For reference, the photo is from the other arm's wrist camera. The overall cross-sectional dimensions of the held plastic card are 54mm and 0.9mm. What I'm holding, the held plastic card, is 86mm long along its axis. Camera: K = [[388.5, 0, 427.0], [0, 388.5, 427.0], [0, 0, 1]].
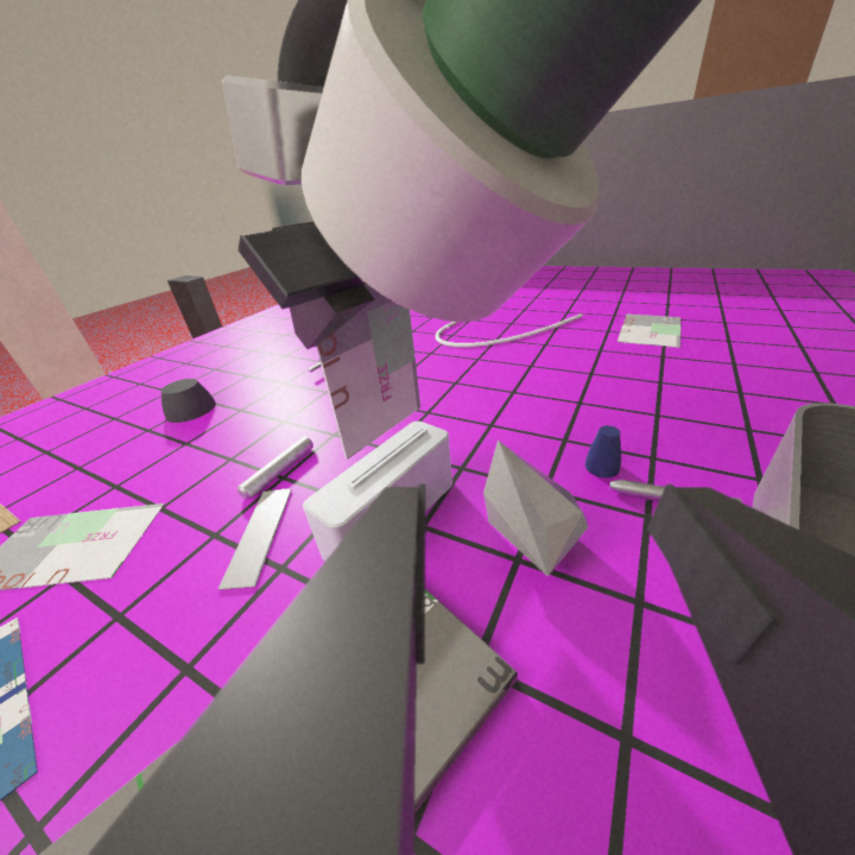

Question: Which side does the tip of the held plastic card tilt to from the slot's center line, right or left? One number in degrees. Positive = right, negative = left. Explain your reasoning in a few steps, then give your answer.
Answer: Tip at (386, 431)
50 mm back along its center line: (369, 337)
If it were straight, that would be at (369, 337)
The difference has a component of 0.2 px right
At about 2.31 px/mm, that's 0.2 / 2.31 = 0.1 mm
Its upper end leans asin(0.1 / 50) = 0° that way
=> 0
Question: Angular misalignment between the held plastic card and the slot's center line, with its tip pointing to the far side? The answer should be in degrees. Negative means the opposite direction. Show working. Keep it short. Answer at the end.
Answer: If it were straight, the held plastic card would be seen about 57° from end-on
It's seen about 57° from end-on
Its upper end leans 57 - 57 = 0°
=> 0
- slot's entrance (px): (390, 453)
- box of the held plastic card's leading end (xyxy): [348, 408, 419, 458]
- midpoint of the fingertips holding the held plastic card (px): (362, 318)
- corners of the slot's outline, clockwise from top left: (352, 481), (421, 428), (423, 429), (354, 482)
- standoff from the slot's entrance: 14.1 mm
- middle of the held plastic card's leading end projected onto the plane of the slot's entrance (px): (390, 453)
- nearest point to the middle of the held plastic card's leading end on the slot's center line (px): (386, 431)
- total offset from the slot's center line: 0.1 mm
